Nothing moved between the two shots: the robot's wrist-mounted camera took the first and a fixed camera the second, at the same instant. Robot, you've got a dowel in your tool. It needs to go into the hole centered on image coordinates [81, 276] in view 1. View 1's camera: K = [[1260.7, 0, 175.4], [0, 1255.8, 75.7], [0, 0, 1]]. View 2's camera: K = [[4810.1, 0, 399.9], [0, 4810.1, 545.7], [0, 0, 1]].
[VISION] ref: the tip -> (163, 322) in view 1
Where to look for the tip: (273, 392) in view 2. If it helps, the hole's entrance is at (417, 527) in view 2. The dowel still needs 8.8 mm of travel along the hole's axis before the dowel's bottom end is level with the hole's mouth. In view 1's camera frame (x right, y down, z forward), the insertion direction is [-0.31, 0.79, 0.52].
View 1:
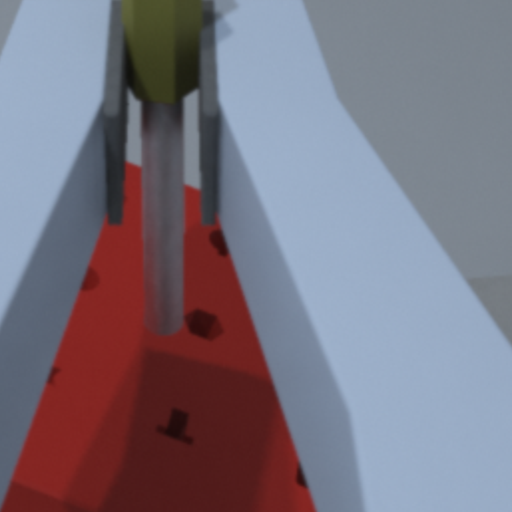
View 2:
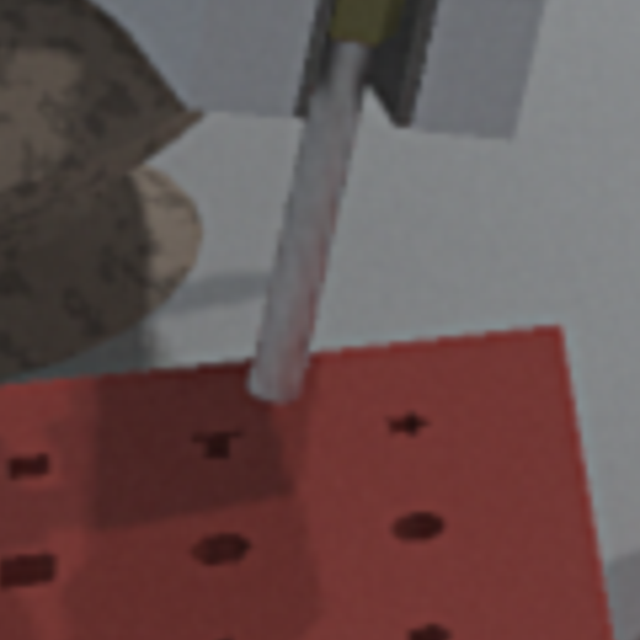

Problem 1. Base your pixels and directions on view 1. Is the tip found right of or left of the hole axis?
right
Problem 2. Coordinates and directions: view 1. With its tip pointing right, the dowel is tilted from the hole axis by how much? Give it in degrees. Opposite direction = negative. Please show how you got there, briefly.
Tip at (163, 322)
30 mm back along its center line: (162, 132)
If it were straight, that would be at (245, 141)
The difference has a component of 79.6 px left
At about 8.85 px/mm, that's 79.6 / 8.85 = 9.0 mm
Its top leans asin(9.0 / 30) = 17° that way, so its tip points right
Answer: 17
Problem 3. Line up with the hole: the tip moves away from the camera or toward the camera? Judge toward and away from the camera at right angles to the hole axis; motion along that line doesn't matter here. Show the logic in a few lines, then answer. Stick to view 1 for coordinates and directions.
View 1: tip at (163, 322), hole at (81, 276)
View 2: tip at (273, 392), hole at (417, 527)
Let g be the gap along the axis, d the offset away from view 1's camera, and s the offset to the right in view 1
s ≈ 12.4 mm
In view 1 it looks -1.7 mm out along the axis: 0.75 g + 0.66 d - 0.03 s = -1.7
In view 2 it looks 14.0 mm out along the axis: 0.86 g - 0.51 d + 0.02 s = 14.0
Solving: g = 8.8 mm, d = -12.1 mm
Answer: away
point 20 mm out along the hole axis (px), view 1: (123, 167)
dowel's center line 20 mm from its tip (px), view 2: (315, 196)
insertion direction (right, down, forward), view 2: [0.10, 0.85, 0.52]
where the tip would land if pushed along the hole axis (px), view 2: (283, 473)
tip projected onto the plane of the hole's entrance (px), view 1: (143, 369)
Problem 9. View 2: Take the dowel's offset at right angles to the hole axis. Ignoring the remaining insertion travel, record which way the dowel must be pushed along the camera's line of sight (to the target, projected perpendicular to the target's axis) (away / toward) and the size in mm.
Toward, 12.6 mm
